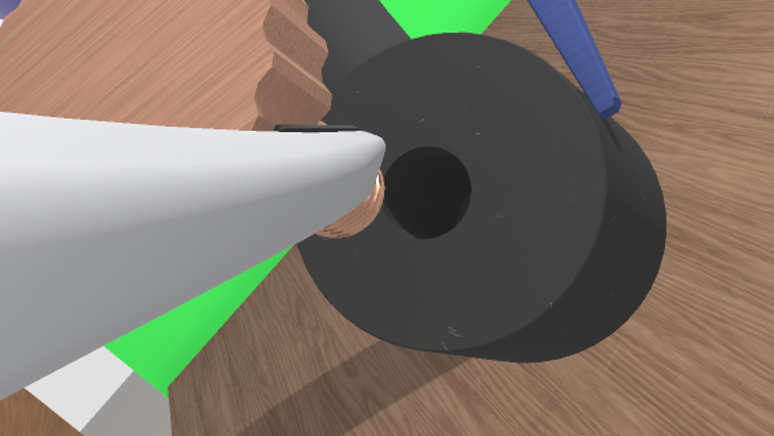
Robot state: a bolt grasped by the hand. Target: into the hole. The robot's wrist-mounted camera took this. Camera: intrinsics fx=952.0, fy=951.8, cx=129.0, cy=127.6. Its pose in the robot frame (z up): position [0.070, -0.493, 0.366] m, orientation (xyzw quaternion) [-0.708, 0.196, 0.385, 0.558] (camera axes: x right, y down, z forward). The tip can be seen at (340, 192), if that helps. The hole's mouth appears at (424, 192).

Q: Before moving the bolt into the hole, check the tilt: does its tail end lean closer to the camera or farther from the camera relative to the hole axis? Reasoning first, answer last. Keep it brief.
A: Tip at (340, 192)
50 mm back along its center line: (227, 129)
If it were straight, that would be at (198, 139)
The difference has a component of 21.7 px closer to the camera
At about 4.74 px/mm, that's 21.7 / 4.74 = 4.6 mm
Its tail end leans asin(4.6 / 50) = 5° that way, so its tip points farther from the camera
=> Closer
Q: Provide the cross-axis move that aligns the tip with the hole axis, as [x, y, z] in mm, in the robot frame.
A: [8.2, -1.2, -1.2]
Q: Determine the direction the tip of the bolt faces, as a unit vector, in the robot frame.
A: [-0.10, 0.75, -0.65]
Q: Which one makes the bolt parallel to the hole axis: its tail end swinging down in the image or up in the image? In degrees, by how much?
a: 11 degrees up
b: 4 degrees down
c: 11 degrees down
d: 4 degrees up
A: b
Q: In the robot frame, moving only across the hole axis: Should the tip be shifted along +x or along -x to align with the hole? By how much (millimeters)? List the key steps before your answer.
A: Move down in the image ≈ -6.7 mm, along [-0.90, -0.30, -0.31]
Move farther from the camera ≈ -5.1 mm, along [-0.43, 0.62, 0.65]
x: -6.7 × -0.9 + -5.1 × -0.43 = 8.2 mm
=> 8.2 mm +x
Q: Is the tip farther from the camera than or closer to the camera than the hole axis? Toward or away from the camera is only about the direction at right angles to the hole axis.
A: Farther
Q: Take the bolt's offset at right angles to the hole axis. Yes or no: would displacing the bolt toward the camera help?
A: Yes
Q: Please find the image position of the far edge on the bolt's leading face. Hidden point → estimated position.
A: (303, 176)
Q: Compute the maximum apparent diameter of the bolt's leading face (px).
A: 87
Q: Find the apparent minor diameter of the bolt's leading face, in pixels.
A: 81
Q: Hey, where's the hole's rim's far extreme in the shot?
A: (384, 176)
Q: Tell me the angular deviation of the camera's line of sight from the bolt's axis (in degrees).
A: 25
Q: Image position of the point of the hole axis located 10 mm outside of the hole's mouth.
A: (405, 184)
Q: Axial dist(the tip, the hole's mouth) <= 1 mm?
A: No
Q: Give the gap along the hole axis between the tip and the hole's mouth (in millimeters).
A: 25.4
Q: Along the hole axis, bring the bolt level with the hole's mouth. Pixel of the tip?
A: (393, 212)
